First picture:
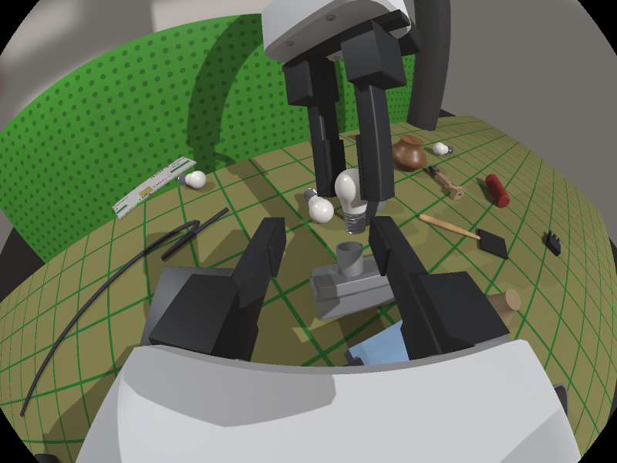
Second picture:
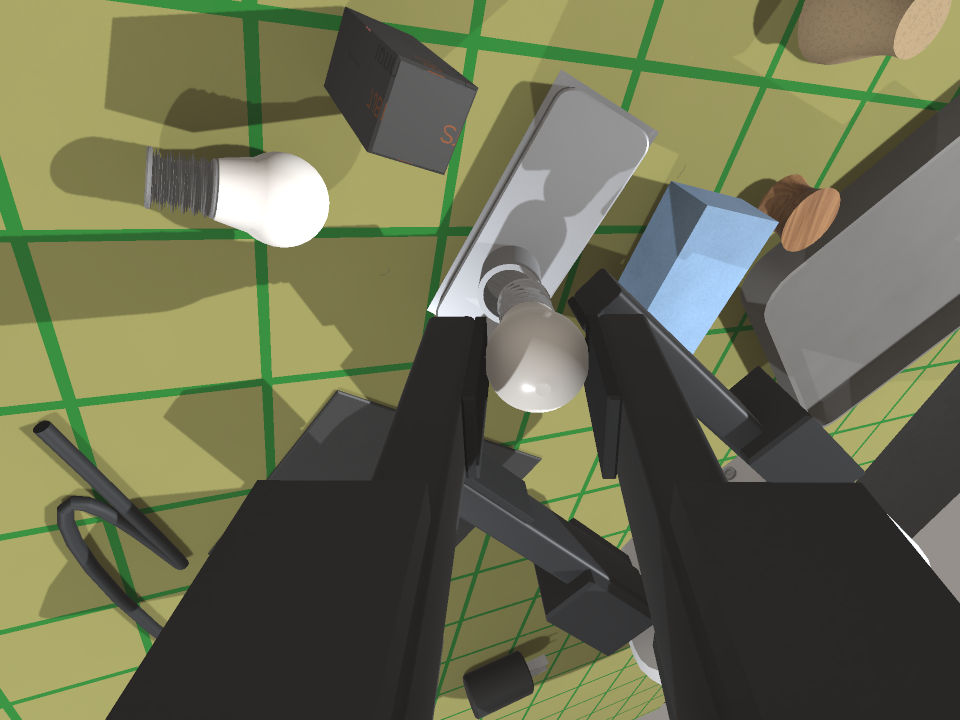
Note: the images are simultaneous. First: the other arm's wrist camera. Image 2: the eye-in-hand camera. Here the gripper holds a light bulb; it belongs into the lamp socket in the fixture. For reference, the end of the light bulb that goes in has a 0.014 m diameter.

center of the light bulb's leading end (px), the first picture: (355, 229)
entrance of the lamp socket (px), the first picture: (349, 246)
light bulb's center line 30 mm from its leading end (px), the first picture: (353, 184)
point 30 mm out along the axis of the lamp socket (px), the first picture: (346, 202)
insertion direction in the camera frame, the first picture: [0.11, 0.94, 0.31]
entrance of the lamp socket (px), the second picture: (509, 295)
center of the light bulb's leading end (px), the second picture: (523, 301)
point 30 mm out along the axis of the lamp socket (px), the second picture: (507, 340)
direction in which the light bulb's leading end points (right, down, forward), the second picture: [-0.04, -0.52, 0.85]
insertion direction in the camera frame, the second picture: [0.05, -0.45, 0.89]
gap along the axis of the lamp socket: 11.5 mm
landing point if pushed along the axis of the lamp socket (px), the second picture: (523, 286)
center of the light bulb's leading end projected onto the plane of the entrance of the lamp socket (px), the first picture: (355, 246)
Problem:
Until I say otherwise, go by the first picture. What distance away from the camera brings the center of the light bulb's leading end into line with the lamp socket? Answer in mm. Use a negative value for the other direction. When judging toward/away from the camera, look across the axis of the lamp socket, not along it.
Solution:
0.4
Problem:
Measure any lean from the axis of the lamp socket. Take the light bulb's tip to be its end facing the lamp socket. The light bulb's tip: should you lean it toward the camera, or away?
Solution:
toward
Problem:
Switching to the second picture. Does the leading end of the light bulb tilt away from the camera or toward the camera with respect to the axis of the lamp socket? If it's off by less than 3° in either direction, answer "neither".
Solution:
toward
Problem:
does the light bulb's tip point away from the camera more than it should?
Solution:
no
